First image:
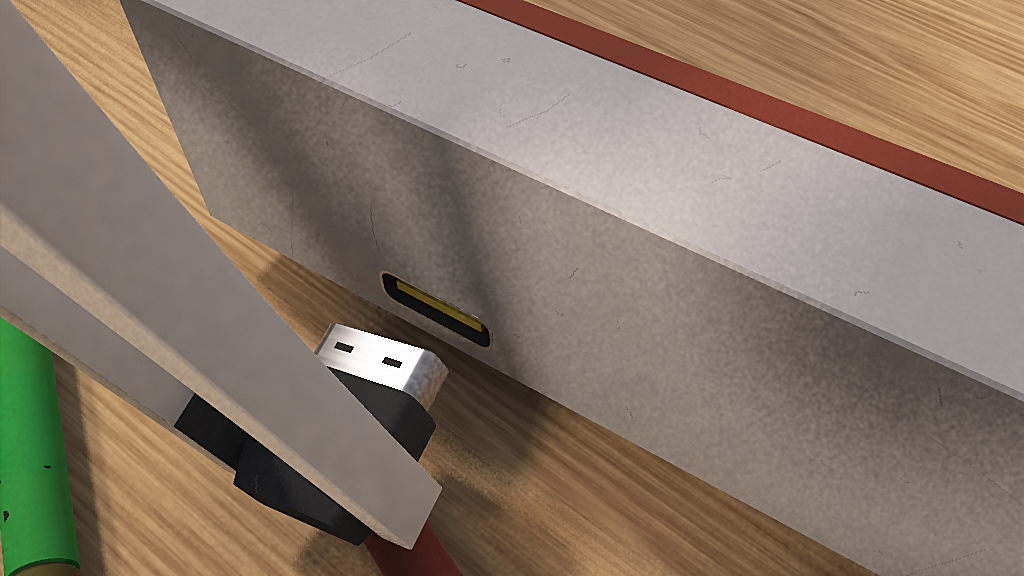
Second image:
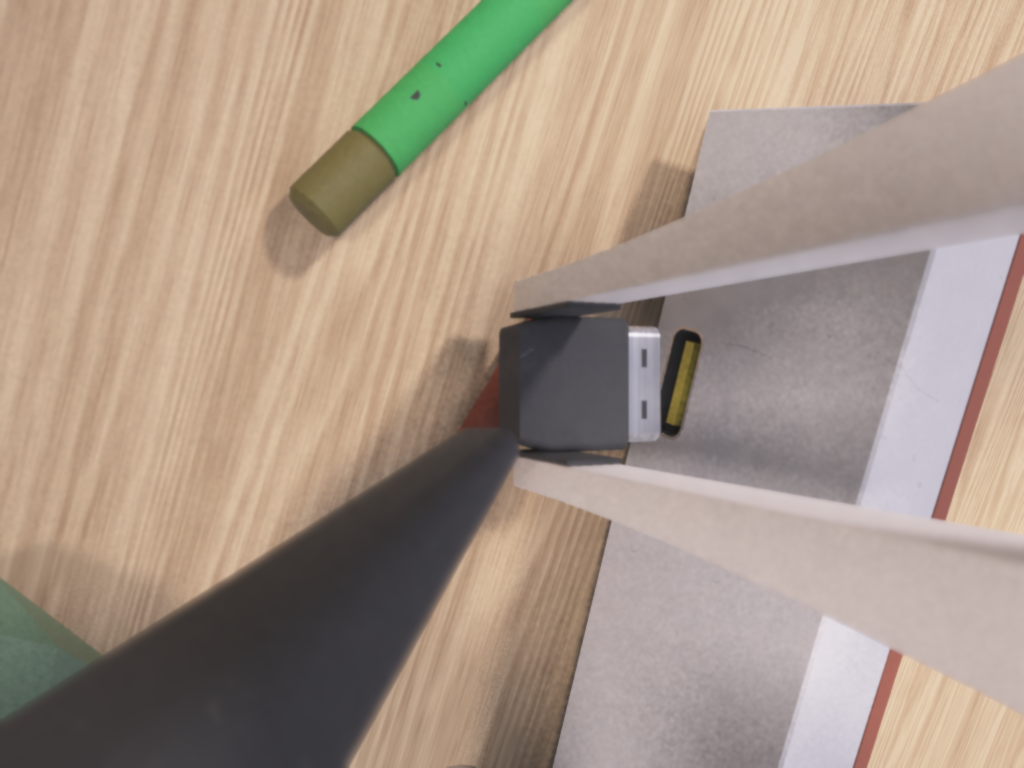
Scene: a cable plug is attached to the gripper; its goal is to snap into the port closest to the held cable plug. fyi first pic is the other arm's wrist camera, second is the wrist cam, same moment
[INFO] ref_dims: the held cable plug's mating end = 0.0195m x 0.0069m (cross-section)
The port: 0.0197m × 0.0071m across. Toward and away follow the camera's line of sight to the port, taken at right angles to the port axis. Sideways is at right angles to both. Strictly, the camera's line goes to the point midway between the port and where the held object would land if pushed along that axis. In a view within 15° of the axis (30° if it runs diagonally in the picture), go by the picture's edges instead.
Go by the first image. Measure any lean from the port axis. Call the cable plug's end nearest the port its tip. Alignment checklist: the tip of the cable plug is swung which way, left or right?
left
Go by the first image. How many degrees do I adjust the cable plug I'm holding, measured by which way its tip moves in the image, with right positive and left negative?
10°
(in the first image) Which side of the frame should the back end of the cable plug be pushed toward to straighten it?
Left
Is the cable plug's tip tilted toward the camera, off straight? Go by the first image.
Yes.
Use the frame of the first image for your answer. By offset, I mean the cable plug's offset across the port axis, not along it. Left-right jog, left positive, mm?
-1.9 mm
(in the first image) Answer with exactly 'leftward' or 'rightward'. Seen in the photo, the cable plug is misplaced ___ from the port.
leftward
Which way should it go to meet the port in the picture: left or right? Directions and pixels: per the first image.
Right
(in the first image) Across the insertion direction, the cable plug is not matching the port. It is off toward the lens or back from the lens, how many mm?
Toward the lens, 3.7 mm.
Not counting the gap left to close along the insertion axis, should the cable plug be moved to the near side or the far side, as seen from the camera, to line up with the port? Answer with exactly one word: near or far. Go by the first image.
far
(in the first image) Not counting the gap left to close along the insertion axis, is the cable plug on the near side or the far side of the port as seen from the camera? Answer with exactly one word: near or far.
near
